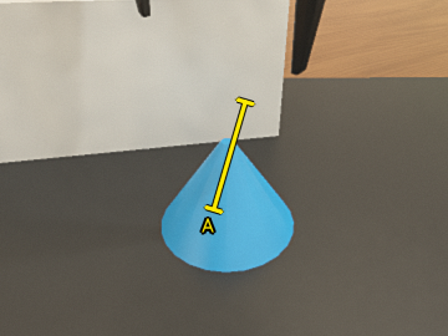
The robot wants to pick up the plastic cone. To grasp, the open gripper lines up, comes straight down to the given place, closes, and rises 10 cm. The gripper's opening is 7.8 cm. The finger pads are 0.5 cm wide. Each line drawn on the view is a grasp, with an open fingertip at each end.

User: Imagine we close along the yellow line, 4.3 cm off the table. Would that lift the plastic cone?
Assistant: No
